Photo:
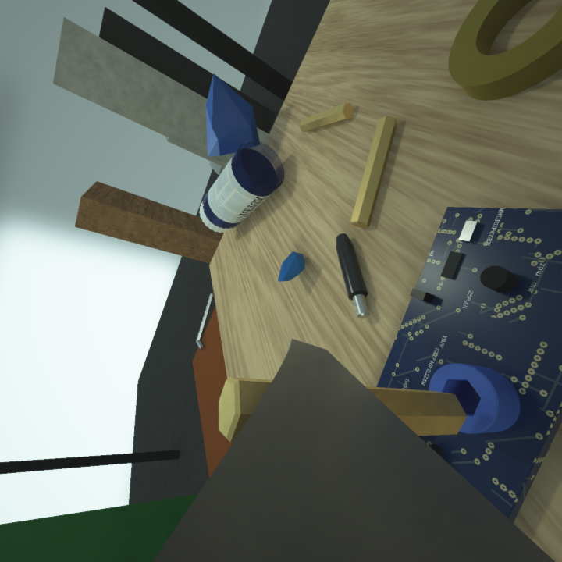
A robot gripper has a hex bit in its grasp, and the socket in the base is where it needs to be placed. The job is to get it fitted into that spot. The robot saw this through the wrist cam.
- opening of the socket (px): [459, 396]
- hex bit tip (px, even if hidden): [447, 411]
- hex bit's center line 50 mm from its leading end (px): [255, 407]
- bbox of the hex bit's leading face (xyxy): [431, 394, 464, 430]
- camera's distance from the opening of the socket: 9.3 cm
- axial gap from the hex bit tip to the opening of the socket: 9.4 mm
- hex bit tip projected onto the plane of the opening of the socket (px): [467, 411]

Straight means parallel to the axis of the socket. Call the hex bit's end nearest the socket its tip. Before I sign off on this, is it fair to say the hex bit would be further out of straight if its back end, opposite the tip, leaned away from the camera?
Yes

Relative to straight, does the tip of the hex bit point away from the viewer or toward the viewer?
toward

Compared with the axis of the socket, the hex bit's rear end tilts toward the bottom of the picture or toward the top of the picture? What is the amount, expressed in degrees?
up, 1 degree

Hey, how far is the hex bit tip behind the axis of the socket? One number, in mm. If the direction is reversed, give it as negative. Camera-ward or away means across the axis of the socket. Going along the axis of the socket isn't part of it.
-1.1

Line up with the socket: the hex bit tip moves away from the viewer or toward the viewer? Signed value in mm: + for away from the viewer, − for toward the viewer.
+1.1

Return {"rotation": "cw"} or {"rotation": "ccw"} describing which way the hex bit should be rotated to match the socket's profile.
{"rotation": "ccw"}

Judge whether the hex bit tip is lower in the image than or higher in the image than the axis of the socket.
lower
